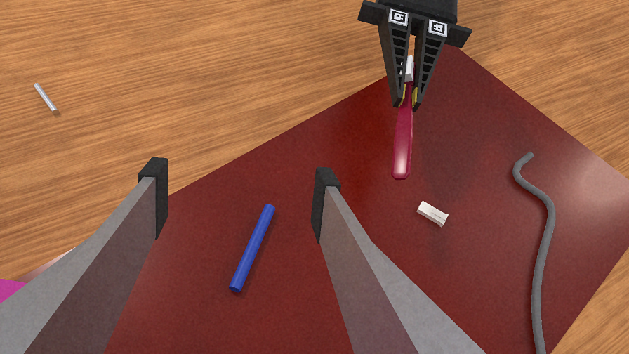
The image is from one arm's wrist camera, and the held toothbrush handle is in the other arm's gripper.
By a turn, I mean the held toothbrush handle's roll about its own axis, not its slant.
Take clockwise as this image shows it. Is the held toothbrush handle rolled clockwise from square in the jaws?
no
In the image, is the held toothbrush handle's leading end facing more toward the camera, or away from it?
toward
